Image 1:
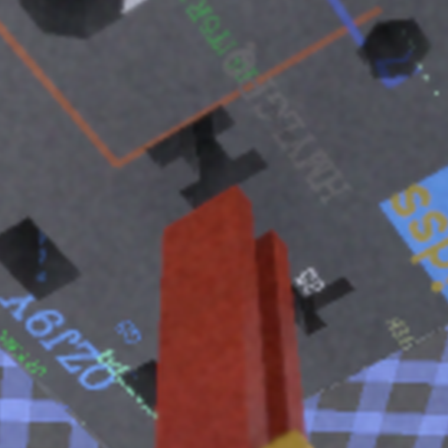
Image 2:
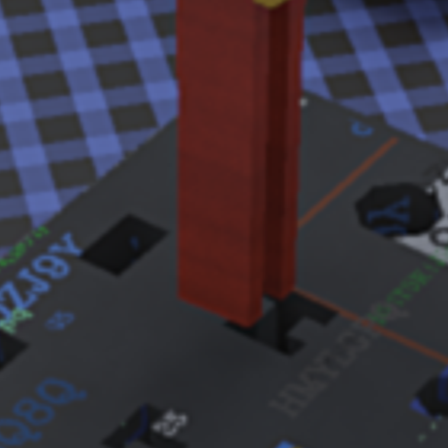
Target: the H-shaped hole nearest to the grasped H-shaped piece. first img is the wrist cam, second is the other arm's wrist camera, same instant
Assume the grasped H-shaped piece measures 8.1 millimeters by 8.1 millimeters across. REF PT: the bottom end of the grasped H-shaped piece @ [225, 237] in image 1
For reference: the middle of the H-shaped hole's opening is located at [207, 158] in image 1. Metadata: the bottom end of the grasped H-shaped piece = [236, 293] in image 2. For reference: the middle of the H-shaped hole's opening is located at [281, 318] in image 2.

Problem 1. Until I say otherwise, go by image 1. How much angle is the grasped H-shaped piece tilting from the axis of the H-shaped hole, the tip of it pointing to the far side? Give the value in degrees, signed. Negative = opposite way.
5

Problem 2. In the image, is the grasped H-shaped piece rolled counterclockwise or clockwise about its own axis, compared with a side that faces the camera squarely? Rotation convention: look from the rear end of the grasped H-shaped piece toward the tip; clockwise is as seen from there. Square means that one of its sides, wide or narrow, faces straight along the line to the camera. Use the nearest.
Counterclockwise

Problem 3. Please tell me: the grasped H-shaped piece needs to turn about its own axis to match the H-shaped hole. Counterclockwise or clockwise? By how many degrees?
2° clockwise

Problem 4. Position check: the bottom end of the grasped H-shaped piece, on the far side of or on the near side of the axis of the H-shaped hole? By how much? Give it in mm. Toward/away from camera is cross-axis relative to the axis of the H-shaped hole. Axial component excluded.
5.1 mm to the far side
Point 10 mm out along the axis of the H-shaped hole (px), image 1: [217, 222]
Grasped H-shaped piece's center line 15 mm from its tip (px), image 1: [228, 338]
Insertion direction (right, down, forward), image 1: [-0.10, -0.57, 0.82]
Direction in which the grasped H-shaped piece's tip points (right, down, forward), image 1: [-0.03, -0.51, 0.86]
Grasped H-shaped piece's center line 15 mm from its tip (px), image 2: [238, 154]
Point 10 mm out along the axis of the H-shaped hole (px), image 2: [280, 237]
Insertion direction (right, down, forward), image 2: [-0.01, 0.63, 0.77]
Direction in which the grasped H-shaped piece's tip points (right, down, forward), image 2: [-0.05, 0.71, 0.71]
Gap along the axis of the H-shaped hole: 5.6 mm
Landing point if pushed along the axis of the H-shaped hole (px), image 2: [238, 338]
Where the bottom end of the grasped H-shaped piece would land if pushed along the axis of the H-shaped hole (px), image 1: [219, 201]
